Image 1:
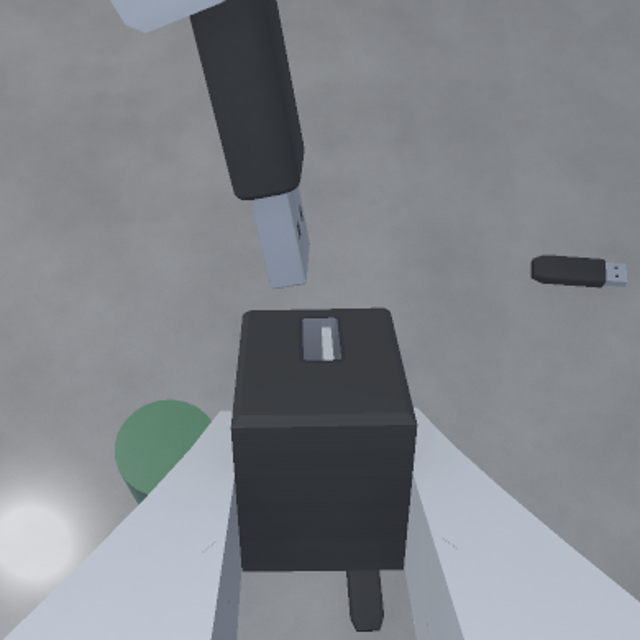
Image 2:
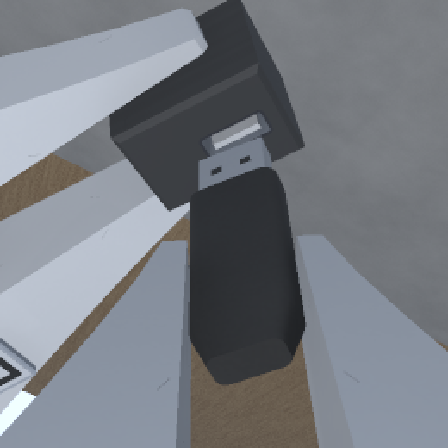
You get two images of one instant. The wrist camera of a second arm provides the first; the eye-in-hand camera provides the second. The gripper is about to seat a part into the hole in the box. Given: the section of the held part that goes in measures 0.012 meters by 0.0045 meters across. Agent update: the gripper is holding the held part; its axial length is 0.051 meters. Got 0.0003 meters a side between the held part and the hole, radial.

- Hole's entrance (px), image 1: [321, 338]
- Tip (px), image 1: [291, 266]
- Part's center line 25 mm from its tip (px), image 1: [246, 58]
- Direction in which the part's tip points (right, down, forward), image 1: [0.21, 0.76, 0.62]
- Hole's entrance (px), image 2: [235, 135]
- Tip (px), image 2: [234, 158]
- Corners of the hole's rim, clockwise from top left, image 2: [200, 141], [260, 111], [271, 130], [212, 158]
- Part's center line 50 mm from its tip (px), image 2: [249, 358]
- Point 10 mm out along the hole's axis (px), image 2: [244, 170]
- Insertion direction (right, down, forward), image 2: [-0.14, -0.74, 0.66]
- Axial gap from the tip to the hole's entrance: 10.6 mm
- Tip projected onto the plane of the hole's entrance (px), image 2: [225, 122]
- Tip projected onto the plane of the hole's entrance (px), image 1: [292, 339]

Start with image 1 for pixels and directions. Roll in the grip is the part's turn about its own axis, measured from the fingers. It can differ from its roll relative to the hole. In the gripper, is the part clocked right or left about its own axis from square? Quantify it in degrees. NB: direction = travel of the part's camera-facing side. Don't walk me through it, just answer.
Right, 22°

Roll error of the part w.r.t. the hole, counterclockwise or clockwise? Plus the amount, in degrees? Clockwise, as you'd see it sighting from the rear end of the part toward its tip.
Clockwise, 4°

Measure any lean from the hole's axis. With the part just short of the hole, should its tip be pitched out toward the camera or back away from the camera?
Out toward the camera

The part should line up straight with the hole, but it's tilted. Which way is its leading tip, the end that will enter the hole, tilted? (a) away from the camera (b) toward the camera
a

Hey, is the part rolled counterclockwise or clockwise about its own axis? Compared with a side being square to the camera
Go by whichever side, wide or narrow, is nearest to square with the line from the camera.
Clockwise

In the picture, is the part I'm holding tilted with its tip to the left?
No

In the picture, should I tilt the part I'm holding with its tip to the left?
Yes
